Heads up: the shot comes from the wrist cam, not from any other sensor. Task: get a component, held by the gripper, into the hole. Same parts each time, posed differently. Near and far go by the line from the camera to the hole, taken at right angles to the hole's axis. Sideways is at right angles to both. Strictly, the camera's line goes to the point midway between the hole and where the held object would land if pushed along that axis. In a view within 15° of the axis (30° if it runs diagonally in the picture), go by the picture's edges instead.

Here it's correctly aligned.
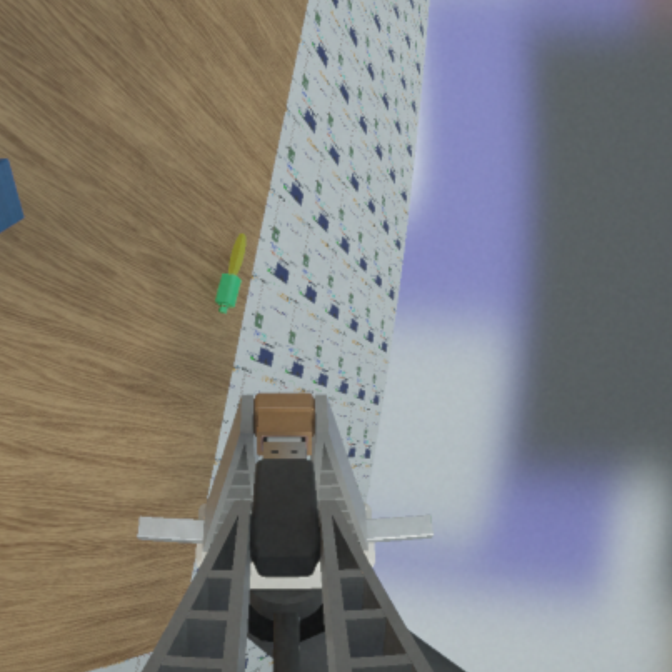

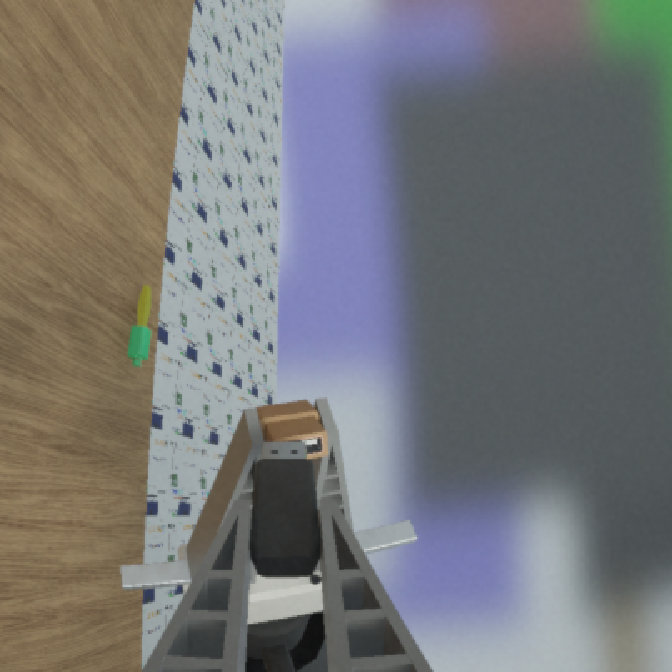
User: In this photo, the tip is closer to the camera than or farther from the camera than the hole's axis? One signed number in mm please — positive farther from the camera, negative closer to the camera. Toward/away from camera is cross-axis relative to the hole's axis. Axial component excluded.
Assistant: -3
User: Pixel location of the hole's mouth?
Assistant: (301, 447)
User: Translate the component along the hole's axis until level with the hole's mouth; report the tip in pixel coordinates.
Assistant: (283, 446)

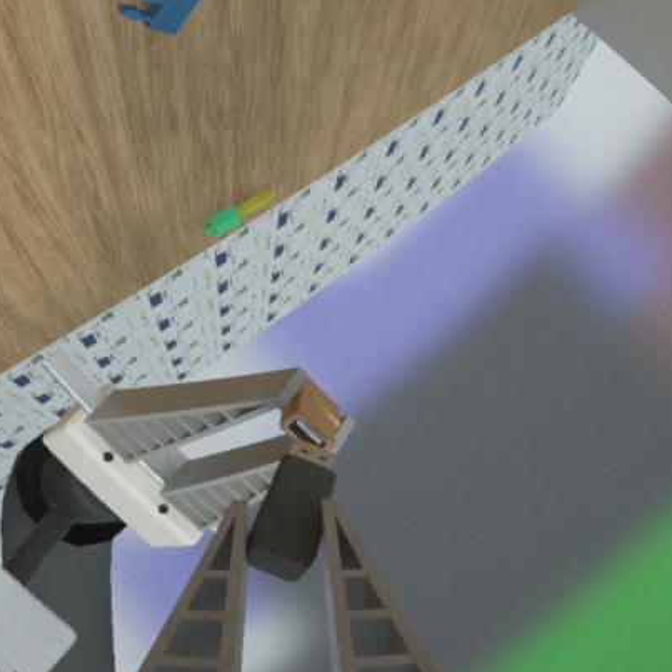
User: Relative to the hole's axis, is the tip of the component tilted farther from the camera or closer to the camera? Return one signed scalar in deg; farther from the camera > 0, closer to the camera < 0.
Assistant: 1
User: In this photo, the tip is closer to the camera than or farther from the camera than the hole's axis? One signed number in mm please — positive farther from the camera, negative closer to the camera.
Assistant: 2
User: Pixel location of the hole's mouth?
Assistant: (306, 435)
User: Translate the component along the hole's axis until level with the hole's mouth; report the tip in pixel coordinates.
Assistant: (314, 442)

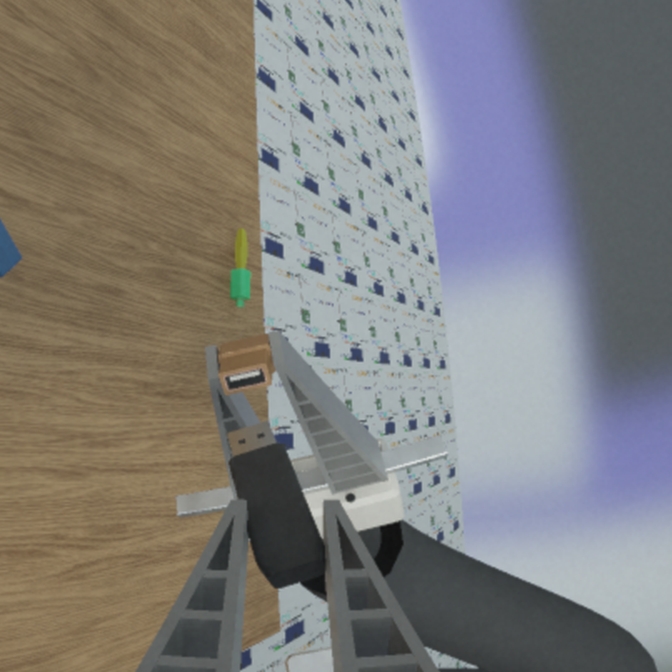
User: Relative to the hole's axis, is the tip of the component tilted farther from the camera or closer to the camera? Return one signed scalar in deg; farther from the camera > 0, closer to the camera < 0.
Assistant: -8
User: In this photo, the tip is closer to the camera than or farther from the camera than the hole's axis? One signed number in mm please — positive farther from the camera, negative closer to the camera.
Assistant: 3
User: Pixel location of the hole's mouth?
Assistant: (245, 379)
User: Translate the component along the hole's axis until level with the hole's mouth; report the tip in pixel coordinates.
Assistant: (253, 387)

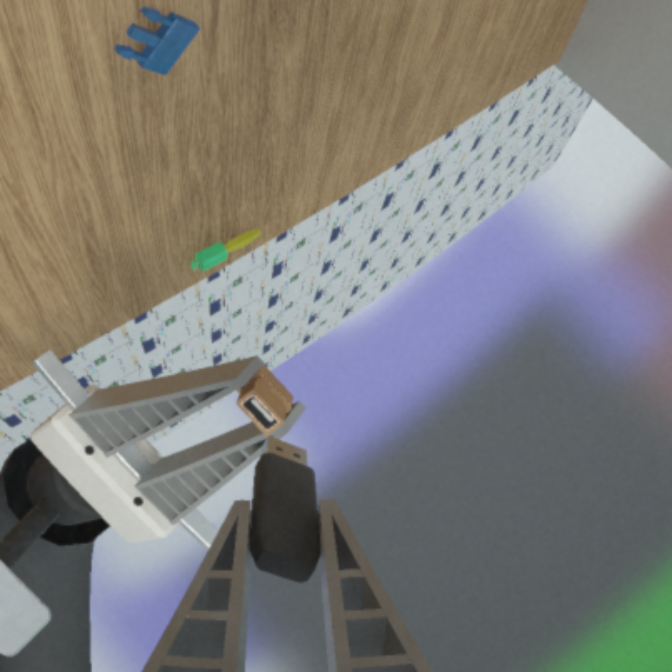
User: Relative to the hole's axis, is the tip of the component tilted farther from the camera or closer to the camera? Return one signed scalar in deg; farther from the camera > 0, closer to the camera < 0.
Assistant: -4
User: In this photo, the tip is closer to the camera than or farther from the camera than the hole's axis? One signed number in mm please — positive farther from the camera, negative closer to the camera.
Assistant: -4
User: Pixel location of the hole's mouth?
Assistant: (260, 412)
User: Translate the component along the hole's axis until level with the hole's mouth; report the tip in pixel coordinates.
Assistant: (291, 409)

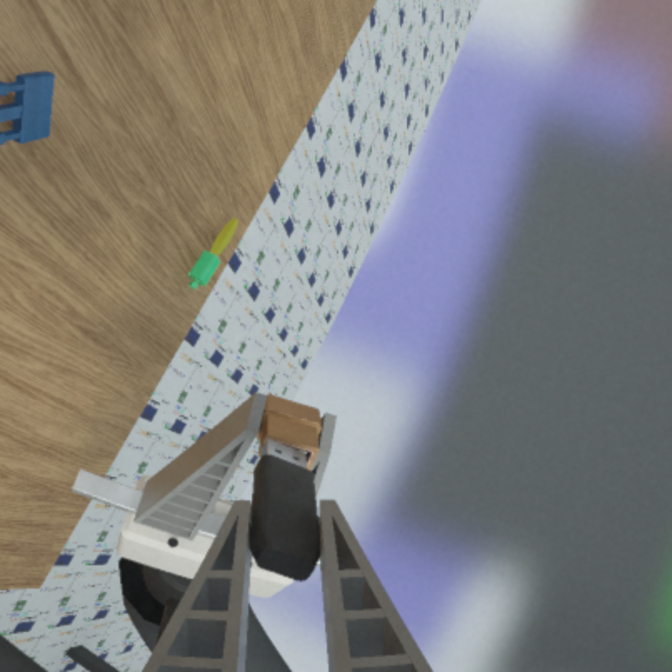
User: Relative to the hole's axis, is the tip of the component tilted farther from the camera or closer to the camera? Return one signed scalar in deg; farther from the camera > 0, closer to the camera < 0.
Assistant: 2
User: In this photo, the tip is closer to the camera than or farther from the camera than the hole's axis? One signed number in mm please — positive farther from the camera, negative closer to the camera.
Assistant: -1
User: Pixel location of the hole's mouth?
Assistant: (288, 453)
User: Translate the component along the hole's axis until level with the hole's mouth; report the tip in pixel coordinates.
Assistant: (283, 451)

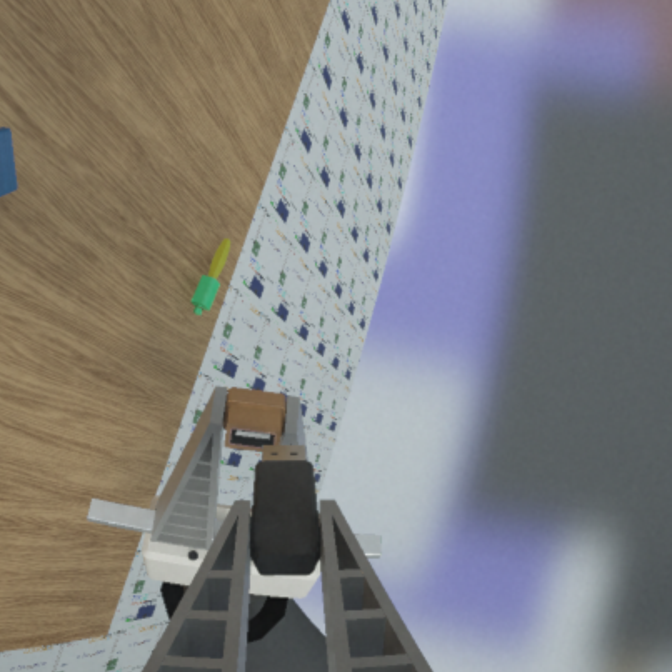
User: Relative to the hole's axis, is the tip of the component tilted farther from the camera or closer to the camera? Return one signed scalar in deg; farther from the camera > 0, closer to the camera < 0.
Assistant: 0
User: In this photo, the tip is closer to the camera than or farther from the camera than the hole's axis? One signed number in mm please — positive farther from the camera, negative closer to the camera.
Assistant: 1
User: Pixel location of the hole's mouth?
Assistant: (252, 438)
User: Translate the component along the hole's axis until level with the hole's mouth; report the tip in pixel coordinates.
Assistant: (283, 444)
